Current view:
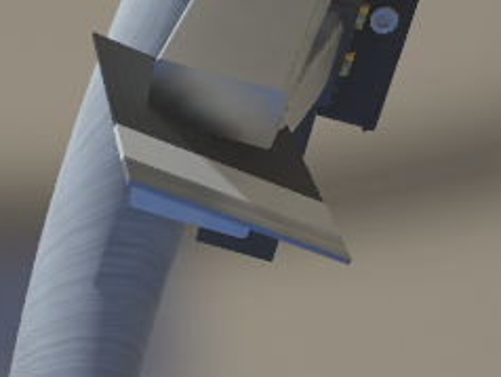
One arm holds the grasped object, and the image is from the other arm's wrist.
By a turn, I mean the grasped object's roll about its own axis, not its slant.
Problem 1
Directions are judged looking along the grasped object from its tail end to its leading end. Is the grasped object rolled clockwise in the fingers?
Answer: No
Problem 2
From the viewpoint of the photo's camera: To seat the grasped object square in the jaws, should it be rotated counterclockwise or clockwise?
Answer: Counterclockwise
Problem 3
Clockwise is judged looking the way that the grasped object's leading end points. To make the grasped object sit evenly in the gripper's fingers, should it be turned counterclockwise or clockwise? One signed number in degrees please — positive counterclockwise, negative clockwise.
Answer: -18.0
